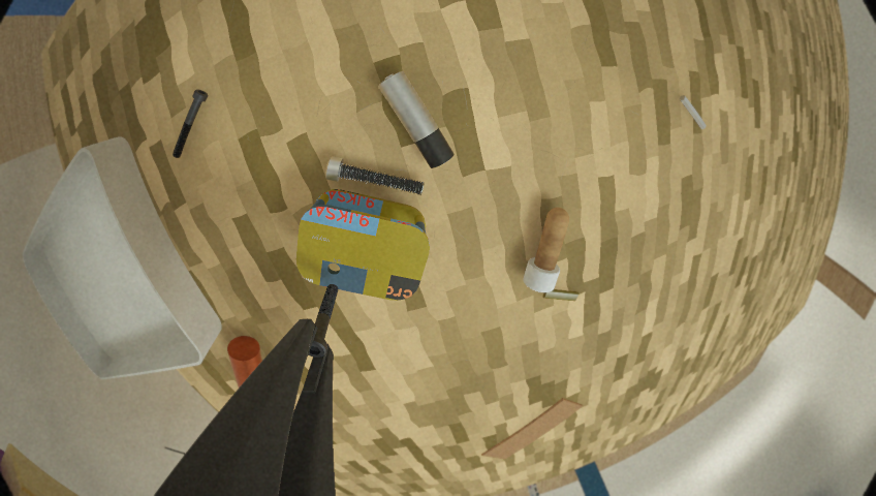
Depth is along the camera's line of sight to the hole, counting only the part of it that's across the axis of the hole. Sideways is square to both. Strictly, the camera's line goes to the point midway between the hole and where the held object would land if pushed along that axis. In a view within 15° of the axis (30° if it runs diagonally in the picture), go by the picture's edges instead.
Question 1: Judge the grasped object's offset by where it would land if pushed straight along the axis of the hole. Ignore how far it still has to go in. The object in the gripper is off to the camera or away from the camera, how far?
Away from the camera, 6.3 mm.

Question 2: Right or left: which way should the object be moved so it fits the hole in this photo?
left

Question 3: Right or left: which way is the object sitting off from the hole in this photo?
right

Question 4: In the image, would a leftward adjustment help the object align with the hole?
Yes
